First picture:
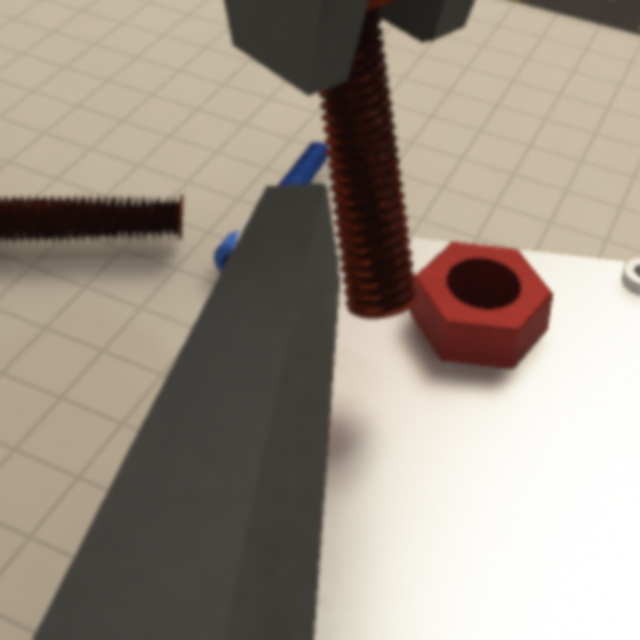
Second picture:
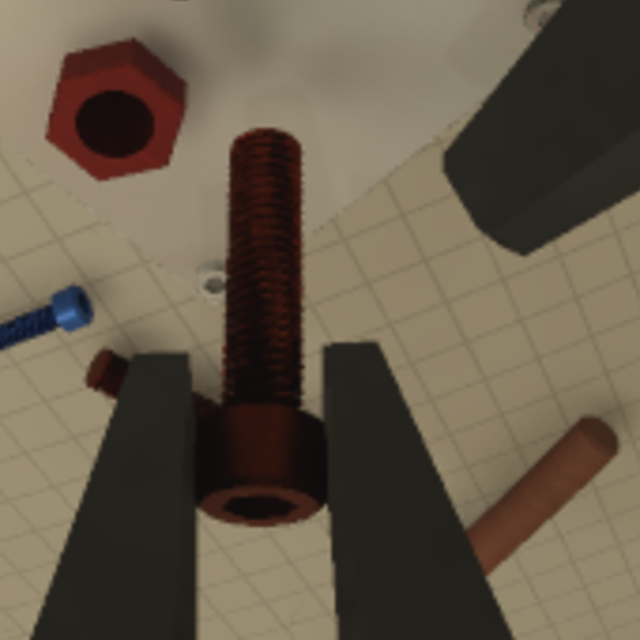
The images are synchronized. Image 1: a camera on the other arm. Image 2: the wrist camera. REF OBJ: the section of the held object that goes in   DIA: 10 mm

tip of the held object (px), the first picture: (382, 304)
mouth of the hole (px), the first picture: (483, 283)
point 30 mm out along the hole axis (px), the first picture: (505, 108)
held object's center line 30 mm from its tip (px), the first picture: (353, 86)
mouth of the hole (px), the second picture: (115, 124)
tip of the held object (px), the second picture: (265, 148)
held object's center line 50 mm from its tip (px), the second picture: (259, 498)
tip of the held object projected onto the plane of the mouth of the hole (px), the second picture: (263, 120)
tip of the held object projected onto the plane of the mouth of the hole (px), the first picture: (378, 347)

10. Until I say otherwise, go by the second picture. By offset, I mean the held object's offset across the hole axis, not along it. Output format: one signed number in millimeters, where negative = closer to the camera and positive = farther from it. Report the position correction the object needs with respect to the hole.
1.1

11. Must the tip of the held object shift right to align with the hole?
no

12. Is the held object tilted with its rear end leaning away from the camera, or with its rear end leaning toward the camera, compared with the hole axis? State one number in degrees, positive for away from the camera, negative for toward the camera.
20.7
